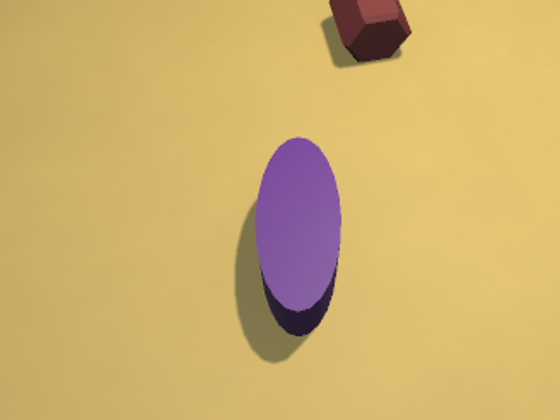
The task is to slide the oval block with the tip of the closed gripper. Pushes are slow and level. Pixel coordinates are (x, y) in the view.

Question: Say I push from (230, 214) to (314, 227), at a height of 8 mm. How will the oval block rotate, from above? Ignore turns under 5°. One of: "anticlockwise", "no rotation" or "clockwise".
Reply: clockwise

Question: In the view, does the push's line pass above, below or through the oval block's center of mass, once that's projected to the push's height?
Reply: Above it

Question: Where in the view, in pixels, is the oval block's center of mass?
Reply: (298, 235)
